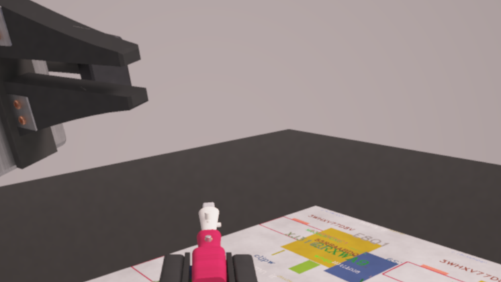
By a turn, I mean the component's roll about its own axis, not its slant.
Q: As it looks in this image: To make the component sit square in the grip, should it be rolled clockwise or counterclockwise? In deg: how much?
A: 5° clockwise
